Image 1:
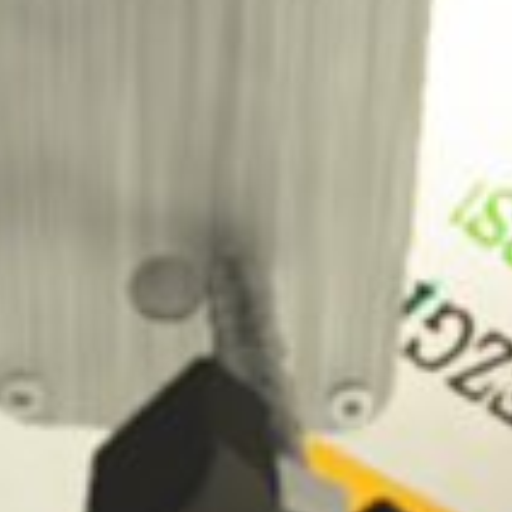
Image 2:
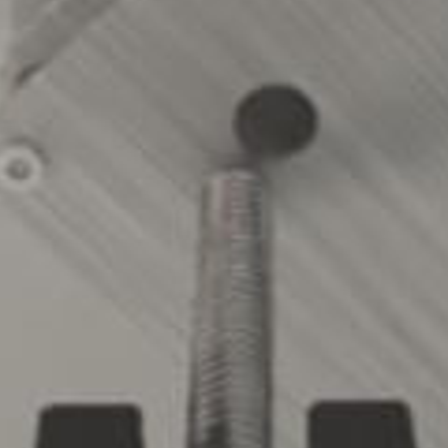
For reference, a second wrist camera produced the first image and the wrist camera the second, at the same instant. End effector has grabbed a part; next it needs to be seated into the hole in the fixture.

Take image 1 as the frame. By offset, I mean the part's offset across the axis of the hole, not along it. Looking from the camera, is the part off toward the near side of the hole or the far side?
Near side
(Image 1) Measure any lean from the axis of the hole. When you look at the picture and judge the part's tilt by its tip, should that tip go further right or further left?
The tip should go further right.
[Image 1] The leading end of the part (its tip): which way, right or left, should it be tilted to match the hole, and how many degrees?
Right, 4°
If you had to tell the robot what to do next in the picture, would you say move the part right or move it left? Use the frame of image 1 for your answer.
I'd say move it left.
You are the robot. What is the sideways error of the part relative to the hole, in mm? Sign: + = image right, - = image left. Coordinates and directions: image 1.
+8 mm
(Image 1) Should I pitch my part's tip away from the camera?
No.
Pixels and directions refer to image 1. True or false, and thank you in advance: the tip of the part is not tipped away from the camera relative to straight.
False
